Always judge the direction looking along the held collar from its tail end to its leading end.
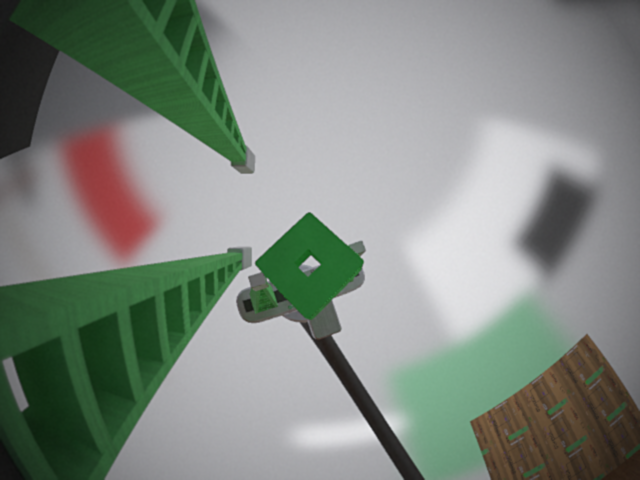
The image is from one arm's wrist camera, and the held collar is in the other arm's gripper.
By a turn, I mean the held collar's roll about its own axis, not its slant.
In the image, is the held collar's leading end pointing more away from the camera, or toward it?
toward
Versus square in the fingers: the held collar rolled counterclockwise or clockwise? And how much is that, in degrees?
clockwise, 25 degrees
